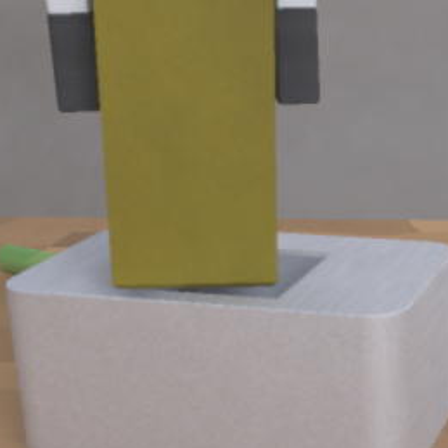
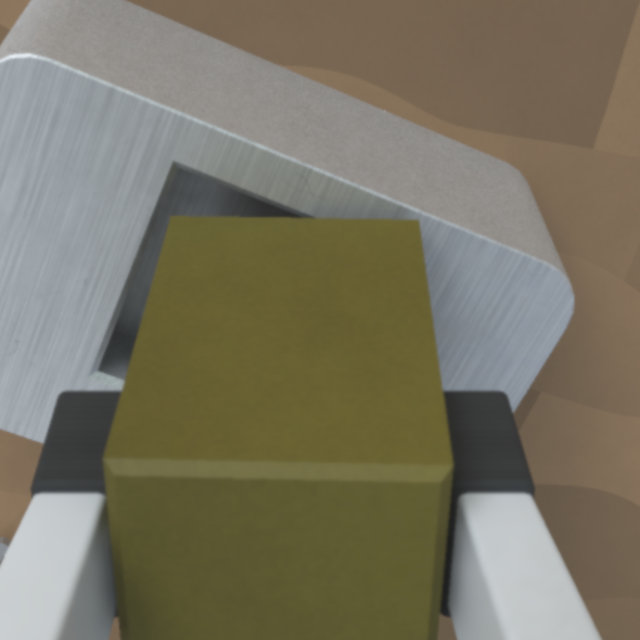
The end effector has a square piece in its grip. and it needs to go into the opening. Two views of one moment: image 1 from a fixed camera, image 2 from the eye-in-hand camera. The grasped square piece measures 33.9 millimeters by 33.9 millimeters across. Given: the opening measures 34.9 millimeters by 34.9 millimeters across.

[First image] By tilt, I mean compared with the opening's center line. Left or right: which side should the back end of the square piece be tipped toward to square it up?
Left
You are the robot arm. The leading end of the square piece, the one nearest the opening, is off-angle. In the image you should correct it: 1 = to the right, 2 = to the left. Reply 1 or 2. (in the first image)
1
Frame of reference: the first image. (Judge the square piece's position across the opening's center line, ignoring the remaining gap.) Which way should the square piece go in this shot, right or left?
It should go right.
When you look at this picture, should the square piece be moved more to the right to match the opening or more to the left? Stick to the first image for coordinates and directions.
right
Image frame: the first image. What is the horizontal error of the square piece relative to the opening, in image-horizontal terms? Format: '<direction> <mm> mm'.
left 6.7 mm
